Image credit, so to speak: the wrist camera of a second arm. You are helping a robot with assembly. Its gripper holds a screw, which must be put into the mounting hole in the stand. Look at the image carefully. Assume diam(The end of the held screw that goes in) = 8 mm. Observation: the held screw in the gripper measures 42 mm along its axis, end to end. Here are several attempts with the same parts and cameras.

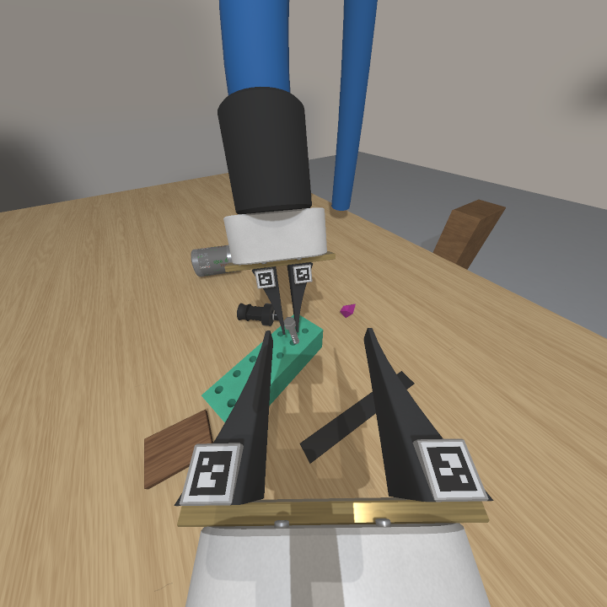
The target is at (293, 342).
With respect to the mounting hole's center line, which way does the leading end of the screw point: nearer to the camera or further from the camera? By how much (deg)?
further, 2°

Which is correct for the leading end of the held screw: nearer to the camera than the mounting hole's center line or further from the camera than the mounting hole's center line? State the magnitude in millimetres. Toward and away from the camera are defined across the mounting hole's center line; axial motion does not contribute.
further, 0.1 mm
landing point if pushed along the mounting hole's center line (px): (296, 342)
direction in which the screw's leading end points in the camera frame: [0.16, 0.66, 0.73]
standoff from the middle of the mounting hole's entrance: 1.3 mm

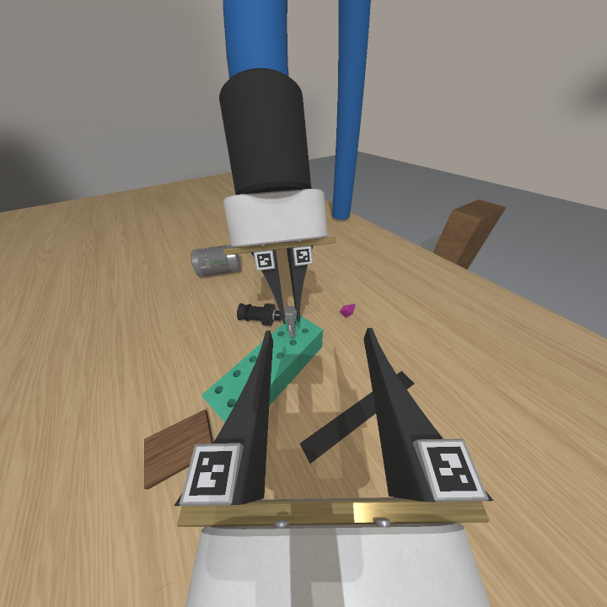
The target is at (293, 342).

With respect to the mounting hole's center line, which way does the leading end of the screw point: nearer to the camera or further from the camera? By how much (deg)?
0°

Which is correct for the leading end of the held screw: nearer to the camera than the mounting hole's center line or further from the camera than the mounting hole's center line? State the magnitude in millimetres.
0.0 mm
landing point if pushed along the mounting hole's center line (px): (293, 342)
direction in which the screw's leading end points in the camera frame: [0.02, 0.71, 0.70]
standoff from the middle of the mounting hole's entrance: 17.4 mm

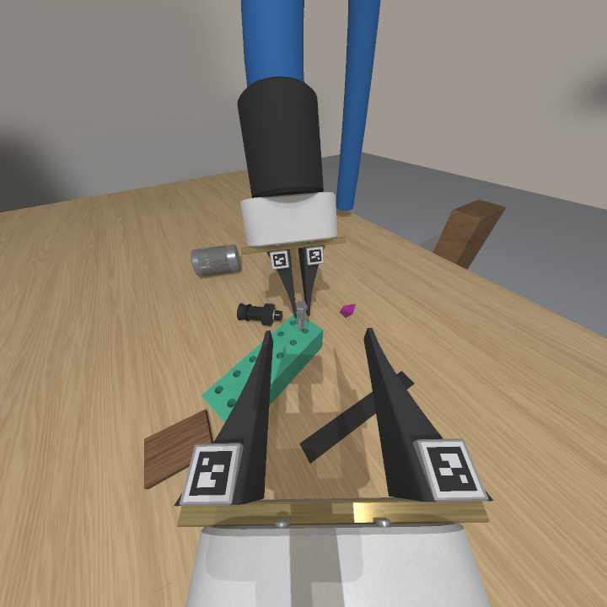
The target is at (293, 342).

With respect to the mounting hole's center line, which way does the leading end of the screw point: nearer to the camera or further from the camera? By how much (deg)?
further, 3°

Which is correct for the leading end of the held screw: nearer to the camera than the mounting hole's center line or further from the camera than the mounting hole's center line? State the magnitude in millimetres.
further, 16.7 mm
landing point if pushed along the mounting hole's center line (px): (301, 331)
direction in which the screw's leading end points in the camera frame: [-0.01, 0.67, 0.74]
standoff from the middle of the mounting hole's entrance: 8.7 mm

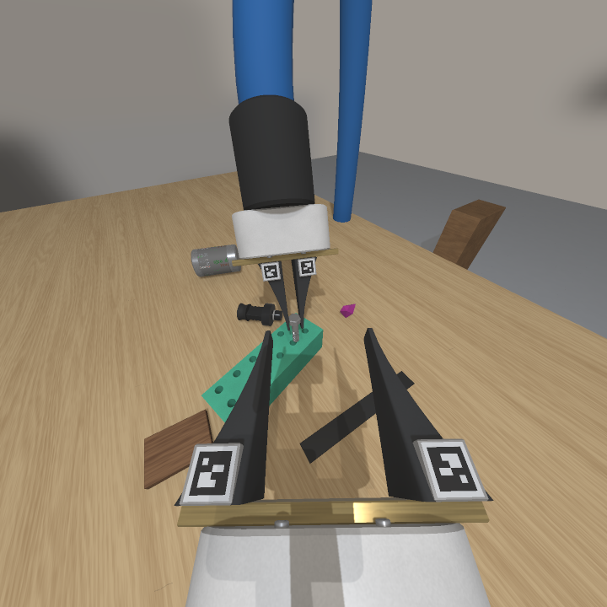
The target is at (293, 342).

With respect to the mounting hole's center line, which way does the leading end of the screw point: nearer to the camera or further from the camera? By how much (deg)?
further, 1°

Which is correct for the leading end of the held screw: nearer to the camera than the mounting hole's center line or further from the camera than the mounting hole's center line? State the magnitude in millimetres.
further, 1.7 mm
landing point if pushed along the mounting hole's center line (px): (296, 341)
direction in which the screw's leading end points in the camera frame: [0.01, 0.70, 0.71]
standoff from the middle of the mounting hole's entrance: 3.3 mm

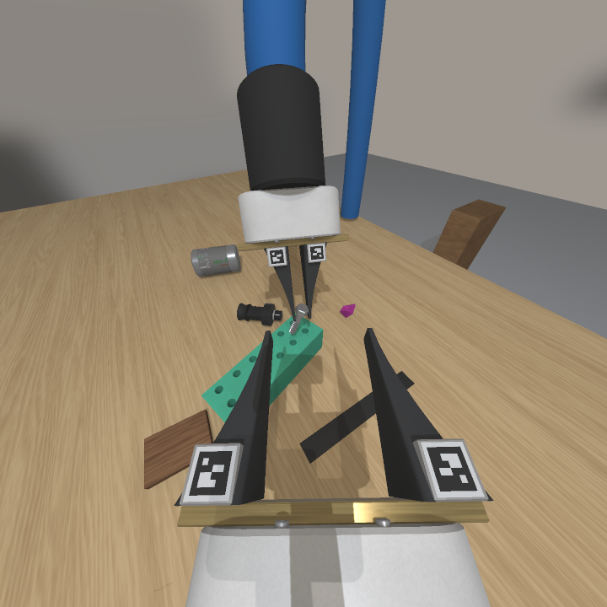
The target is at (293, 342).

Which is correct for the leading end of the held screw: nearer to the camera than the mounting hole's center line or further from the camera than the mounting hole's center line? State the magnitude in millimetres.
further, 1.4 mm
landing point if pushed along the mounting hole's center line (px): (293, 341)
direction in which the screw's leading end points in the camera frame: [-0.32, 0.68, 0.66]
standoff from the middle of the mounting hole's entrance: 20.7 mm

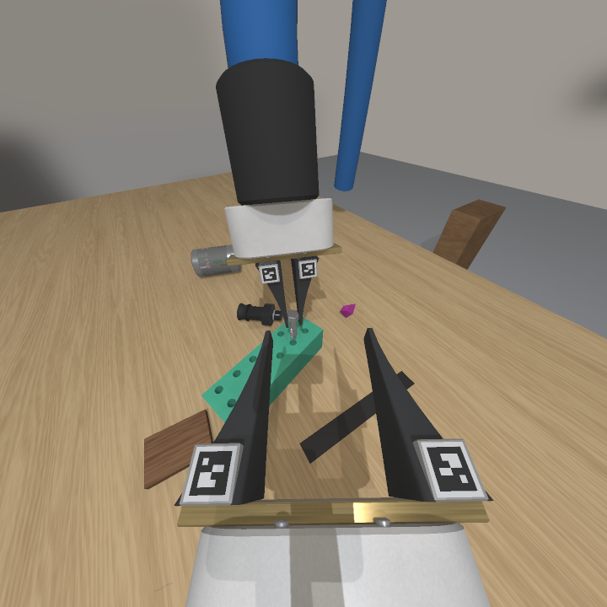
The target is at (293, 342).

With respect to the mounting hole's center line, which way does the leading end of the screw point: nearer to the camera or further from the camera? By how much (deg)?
further, 1°

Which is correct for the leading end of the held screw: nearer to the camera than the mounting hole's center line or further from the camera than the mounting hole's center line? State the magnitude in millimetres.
further, 3.5 mm
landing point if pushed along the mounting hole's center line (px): (293, 340)
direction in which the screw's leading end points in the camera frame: [-0.02, 0.70, 0.72]
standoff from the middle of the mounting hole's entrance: 8.1 mm

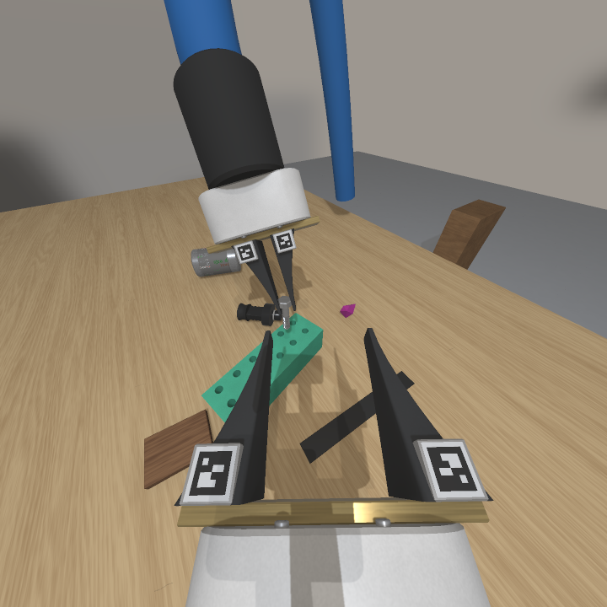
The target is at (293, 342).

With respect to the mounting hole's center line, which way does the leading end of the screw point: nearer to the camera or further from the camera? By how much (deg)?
nearer, 2°

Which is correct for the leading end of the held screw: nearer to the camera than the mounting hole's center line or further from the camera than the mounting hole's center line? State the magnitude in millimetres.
further, 2.2 mm
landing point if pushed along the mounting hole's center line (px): (288, 341)
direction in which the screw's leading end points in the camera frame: [-0.01, 0.74, 0.67]
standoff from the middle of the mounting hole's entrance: 29.5 mm

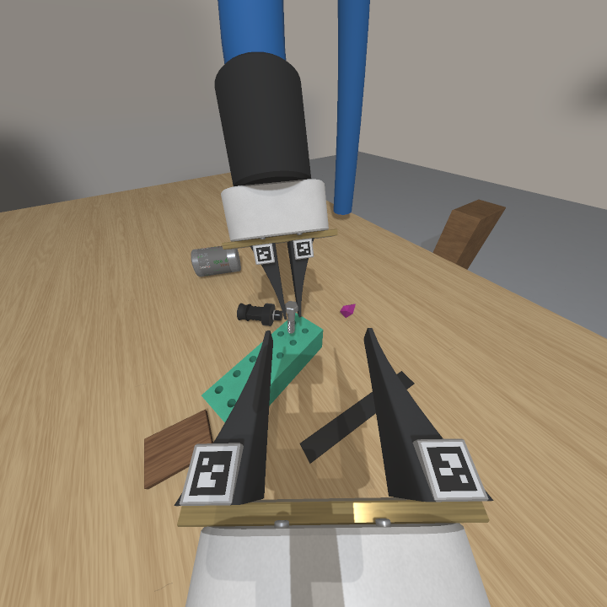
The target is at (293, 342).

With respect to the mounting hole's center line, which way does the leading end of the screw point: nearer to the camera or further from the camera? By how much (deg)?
nearer, 2°

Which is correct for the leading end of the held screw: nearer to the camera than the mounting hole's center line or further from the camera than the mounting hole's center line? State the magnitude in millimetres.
nearer, 1.0 mm
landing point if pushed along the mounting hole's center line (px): (292, 343)
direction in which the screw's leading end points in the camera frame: [-0.05, 0.73, 0.68]
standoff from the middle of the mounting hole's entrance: 24.7 mm
